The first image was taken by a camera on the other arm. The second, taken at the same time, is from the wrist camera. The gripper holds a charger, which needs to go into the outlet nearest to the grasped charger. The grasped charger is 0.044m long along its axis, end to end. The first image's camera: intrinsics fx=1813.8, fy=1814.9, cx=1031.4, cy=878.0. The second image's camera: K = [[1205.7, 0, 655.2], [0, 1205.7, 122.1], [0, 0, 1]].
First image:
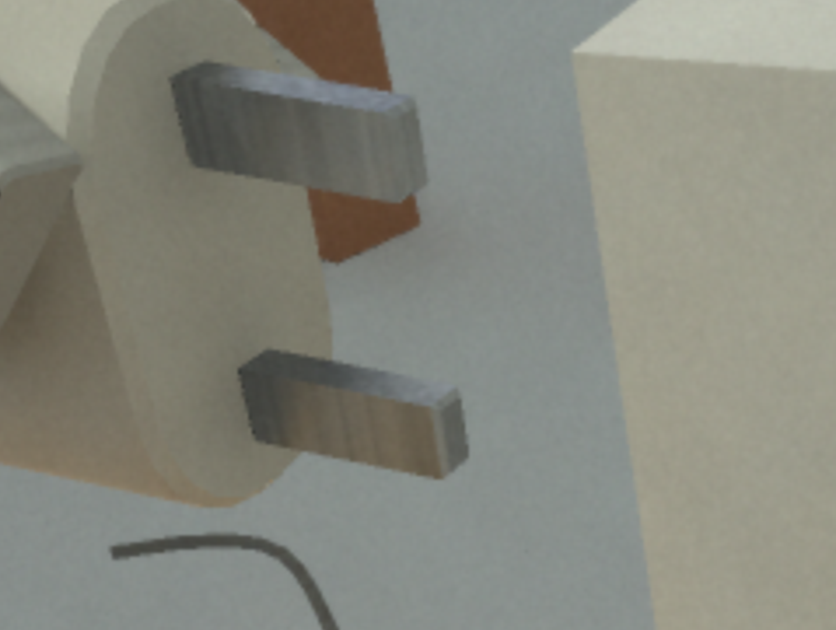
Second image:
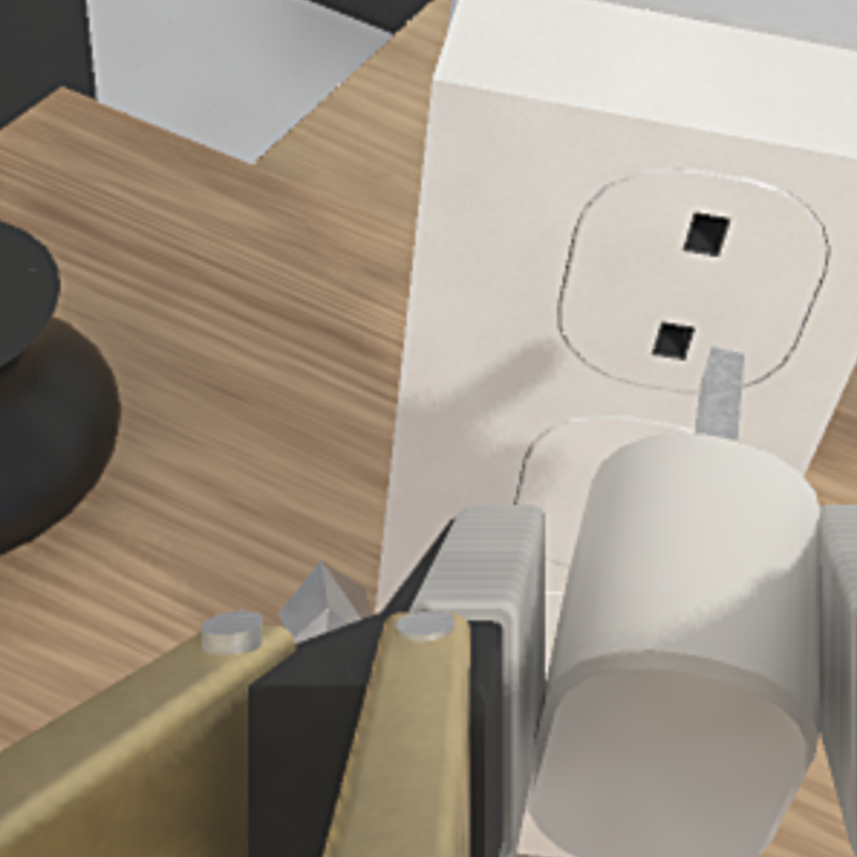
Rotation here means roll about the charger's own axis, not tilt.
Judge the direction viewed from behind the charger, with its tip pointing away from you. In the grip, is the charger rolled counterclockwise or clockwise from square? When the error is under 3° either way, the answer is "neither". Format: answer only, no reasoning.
clockwise
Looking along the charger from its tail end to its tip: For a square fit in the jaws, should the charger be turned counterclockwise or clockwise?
counterclockwise
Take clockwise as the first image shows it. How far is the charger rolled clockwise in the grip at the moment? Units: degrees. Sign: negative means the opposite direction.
-10.9
